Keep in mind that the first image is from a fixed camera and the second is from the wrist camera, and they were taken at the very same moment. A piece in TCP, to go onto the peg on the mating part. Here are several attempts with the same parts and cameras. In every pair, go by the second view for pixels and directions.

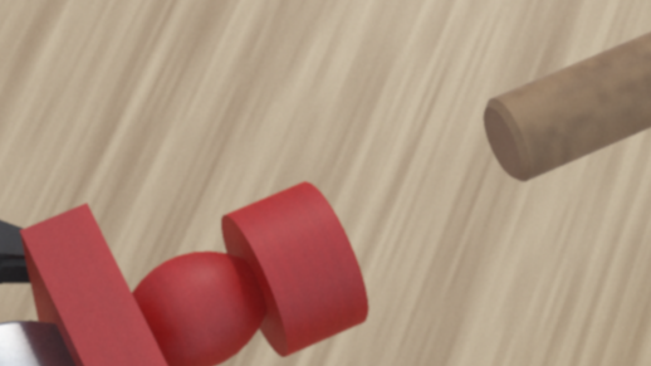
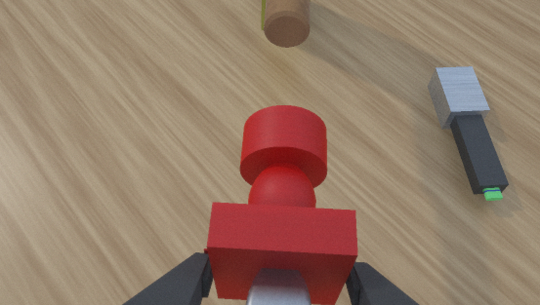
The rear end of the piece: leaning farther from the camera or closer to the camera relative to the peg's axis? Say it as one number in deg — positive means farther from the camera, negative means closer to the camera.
0
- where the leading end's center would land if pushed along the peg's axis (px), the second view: [287, 60]
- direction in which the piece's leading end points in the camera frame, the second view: [0.06, -0.85, 0.52]

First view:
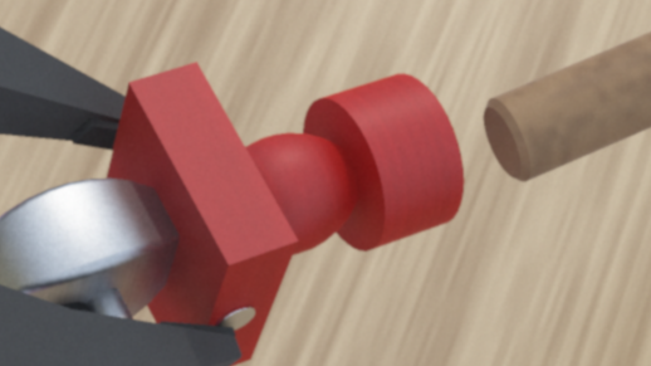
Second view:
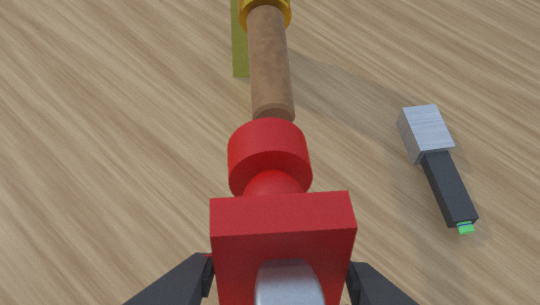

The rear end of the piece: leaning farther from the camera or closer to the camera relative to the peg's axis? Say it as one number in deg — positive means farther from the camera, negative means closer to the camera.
-11
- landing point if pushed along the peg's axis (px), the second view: [264, 115]
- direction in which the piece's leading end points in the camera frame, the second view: [-0.08, -0.73, 0.68]

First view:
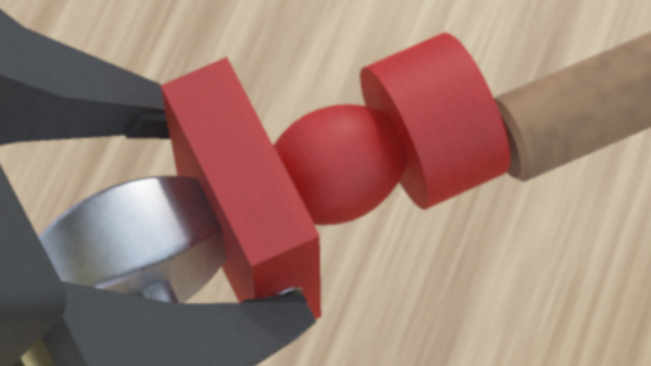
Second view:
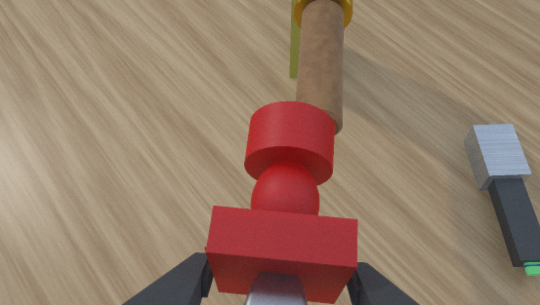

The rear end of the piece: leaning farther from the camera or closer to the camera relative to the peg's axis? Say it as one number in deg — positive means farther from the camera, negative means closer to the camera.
4
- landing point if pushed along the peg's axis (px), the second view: [292, 123]
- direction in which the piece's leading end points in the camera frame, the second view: [0.10, -0.89, 0.45]

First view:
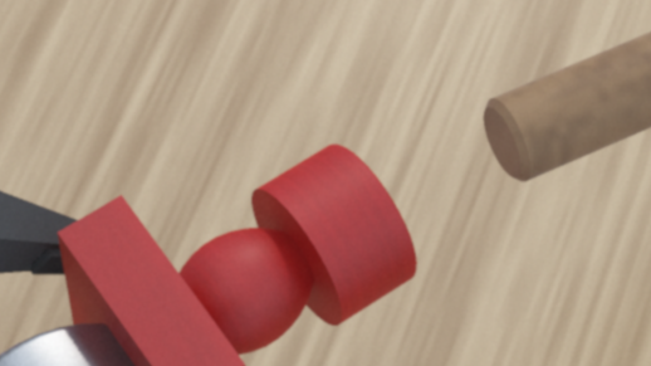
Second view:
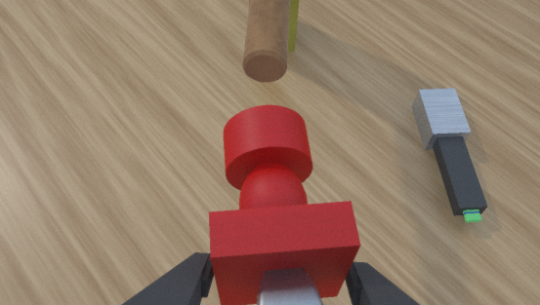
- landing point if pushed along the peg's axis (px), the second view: [268, 73]
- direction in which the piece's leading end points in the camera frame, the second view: [-0.09, -0.85, 0.52]

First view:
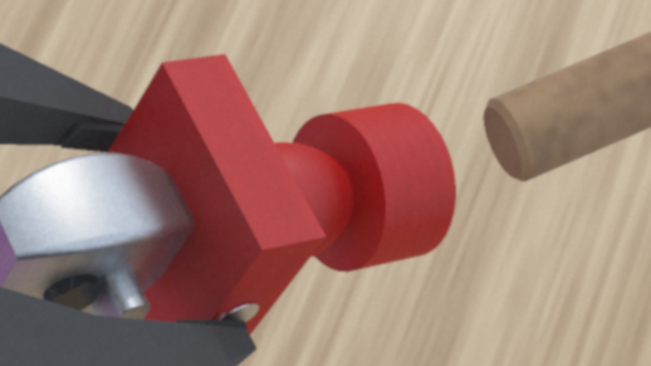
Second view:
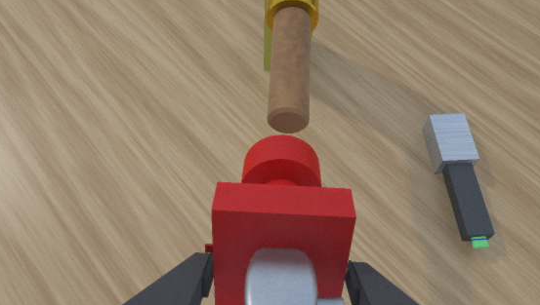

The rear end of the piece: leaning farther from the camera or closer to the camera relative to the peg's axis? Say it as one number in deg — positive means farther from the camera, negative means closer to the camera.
-26
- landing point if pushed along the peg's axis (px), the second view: [283, 126]
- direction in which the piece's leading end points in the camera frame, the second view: [0.04, -0.57, 0.82]
